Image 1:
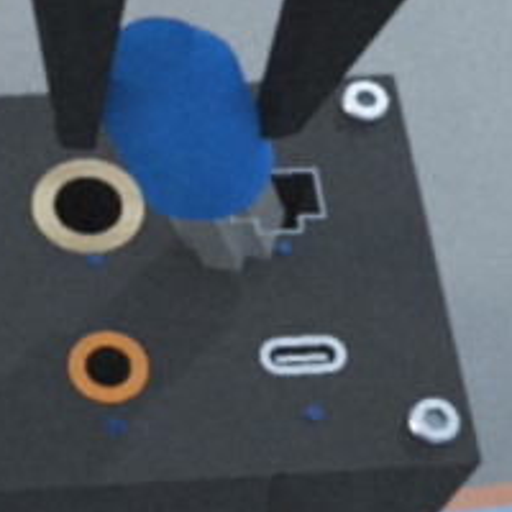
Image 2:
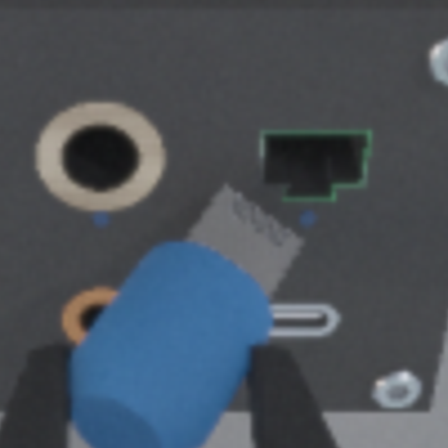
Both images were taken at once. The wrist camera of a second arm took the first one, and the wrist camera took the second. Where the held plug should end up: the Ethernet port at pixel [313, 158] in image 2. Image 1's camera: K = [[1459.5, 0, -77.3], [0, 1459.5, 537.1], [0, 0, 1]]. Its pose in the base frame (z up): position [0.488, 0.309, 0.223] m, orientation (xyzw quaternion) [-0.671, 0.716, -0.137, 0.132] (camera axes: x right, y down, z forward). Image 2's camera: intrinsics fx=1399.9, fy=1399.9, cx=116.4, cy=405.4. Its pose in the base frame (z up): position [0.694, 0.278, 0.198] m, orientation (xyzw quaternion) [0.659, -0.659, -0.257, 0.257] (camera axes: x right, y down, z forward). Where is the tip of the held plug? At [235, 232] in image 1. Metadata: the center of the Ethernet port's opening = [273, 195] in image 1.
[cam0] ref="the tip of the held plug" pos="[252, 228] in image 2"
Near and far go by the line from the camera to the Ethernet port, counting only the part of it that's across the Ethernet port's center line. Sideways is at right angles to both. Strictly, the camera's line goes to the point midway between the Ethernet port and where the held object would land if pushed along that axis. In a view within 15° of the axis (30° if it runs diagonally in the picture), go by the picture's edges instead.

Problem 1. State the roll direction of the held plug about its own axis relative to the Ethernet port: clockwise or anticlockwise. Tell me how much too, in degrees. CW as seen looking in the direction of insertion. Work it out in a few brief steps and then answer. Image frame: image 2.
Across its tip, its midline runs from [213, 200] to [291, 256]
Matched to the Ethernet port, that would run from [207, 217] to [297, 240]
So it's rolled about 27° clockwise
So: 27° clockwise
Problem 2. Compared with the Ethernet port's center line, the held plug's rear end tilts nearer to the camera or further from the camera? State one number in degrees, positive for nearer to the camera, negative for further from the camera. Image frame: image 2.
6
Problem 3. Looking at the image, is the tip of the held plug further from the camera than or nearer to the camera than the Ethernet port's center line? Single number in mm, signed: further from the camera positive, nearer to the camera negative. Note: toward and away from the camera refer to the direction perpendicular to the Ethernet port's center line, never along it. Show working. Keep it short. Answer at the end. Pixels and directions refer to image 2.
Image 2: tip at [252, 228], Ethernet port at [313, 158]
Image 1: tip at [235, 232], Ethernet port at [273, 195]
Let g be the gap along the axis, d the offset away from image 2's camera, and s the offset to the right in image 2
s ≈ -8.5 mm
In image 2 it looks 6.7 mm out along the axis: 0.55 g + 0.83 d + 0.04 s = 6.7
In image 1 it looks -5.9 mm out along the axis: 0.6 g - 0.63 d + 0.48 s = -5.9
Solving: g = 3.5 mm, d = 6.2 mm
So: 6.2
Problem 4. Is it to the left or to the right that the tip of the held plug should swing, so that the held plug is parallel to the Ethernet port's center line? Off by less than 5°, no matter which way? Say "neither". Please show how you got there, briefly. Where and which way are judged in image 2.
Tip at [252, 228]
30 mm back along its center line: [153, 377]
If it were straight, that would be at [272, 395]
The difference has a component of 114.8 px to the left
At about 9.45 px/mm, that's 114.8 / 9.45 = 12.1 mm
Its rear end leans asin(12.1 / 30) = 24° that way, so its tip points to the right
So: left
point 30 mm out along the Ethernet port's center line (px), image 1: [329, 43]
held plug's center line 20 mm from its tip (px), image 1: [195, 149]
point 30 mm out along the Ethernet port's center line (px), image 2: [343, 317]
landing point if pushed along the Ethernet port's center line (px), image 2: [250, 212]
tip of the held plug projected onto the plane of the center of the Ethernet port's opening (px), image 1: [230, 246]
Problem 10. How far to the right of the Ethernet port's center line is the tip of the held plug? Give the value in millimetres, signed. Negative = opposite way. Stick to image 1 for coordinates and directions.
-3.2
